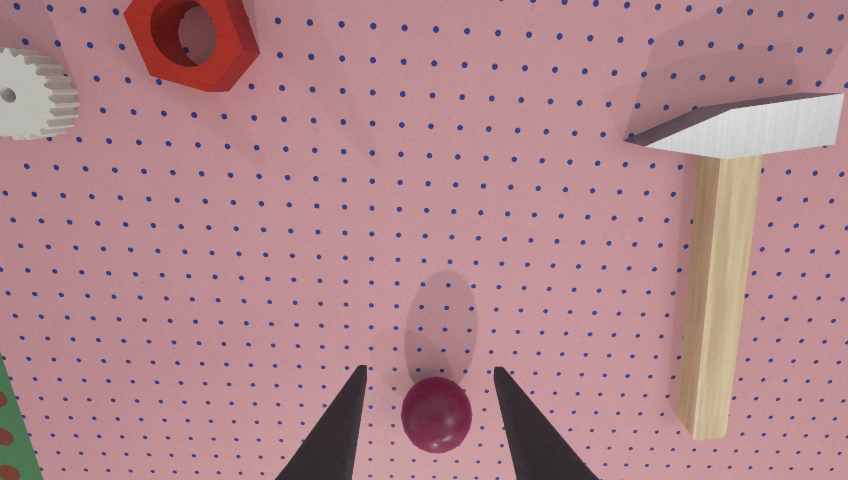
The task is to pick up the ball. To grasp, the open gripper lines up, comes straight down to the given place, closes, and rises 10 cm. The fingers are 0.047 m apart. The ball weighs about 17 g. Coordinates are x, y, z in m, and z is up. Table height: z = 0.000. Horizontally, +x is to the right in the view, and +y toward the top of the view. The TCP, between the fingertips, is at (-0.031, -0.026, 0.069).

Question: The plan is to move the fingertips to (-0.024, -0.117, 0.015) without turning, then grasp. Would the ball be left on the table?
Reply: Yes
